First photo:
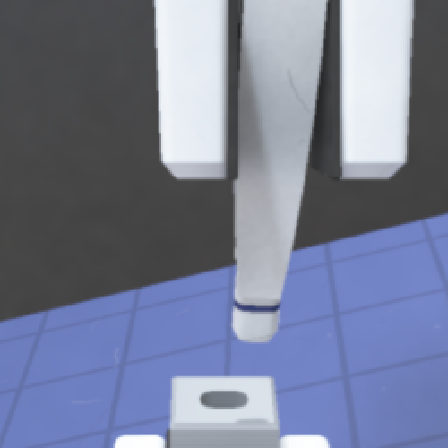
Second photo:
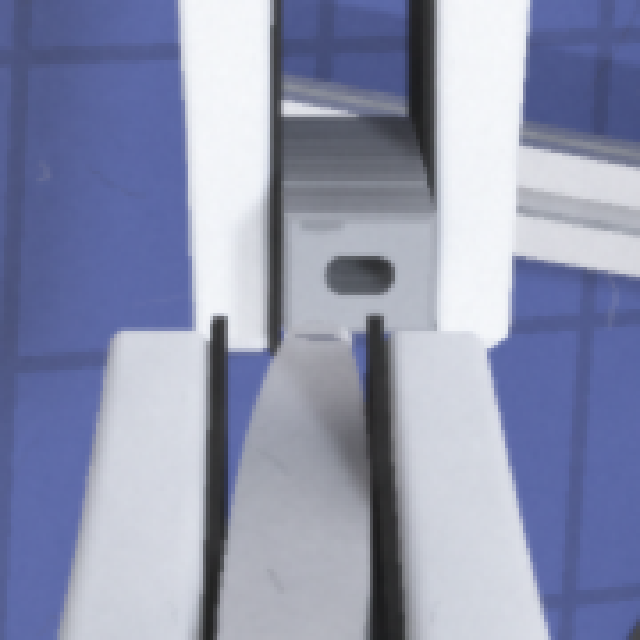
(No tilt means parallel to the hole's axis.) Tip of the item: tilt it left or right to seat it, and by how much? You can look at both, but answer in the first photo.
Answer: Right by 3°

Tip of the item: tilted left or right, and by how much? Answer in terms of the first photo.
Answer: Left by 3°

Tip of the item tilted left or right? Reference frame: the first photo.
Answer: Left

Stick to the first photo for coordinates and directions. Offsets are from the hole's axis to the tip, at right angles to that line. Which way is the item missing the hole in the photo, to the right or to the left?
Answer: It's missing it to the right.

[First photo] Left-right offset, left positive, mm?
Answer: -3 mm

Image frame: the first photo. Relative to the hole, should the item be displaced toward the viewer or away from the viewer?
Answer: Toward the viewer
